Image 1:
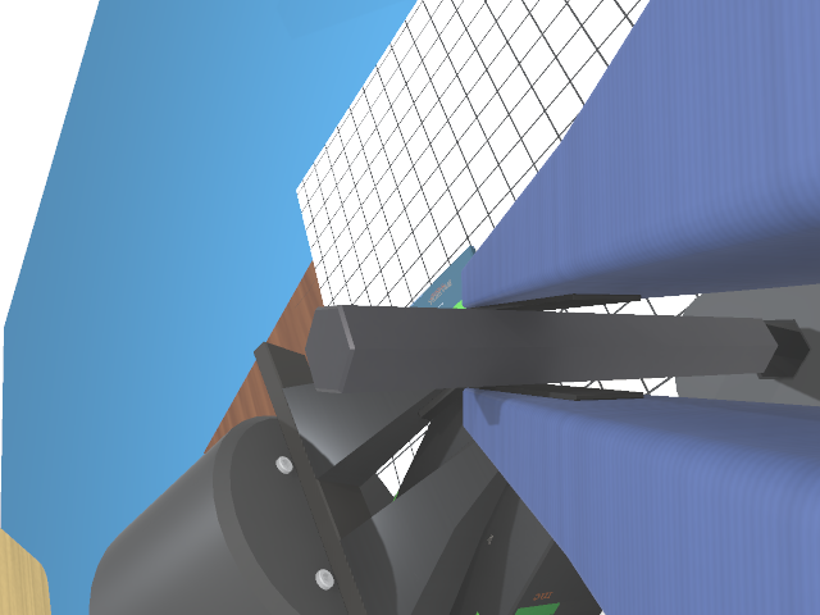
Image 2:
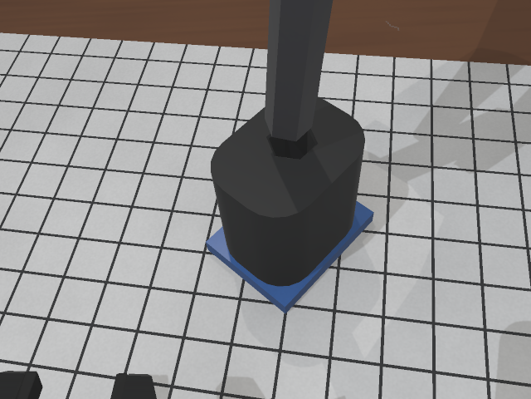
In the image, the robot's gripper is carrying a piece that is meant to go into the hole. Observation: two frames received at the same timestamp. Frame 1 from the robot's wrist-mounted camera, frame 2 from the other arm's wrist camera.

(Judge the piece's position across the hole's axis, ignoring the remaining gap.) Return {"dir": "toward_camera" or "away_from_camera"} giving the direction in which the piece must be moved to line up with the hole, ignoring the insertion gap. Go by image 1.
{"dir": "toward_camera"}
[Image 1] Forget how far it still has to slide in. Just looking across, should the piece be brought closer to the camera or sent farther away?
closer
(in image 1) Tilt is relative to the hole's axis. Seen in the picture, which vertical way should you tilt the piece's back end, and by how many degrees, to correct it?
Up, 6°
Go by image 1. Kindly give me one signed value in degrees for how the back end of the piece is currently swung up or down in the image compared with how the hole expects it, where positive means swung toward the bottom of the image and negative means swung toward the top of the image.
+6°
